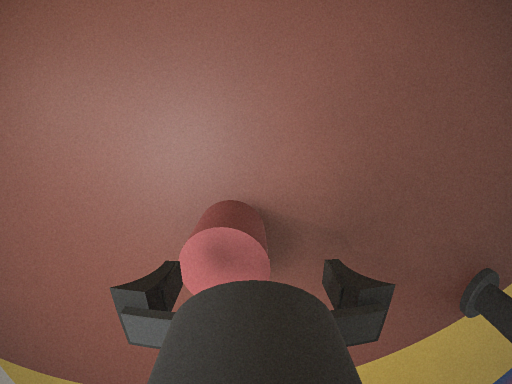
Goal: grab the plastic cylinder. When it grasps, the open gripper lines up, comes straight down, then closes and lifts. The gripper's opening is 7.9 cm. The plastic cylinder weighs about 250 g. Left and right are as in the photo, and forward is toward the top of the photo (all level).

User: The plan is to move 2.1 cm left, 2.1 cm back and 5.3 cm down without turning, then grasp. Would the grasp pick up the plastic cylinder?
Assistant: Yes.

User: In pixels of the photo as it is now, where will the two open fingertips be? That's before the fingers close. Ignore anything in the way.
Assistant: (175, 261) and (276, 262)
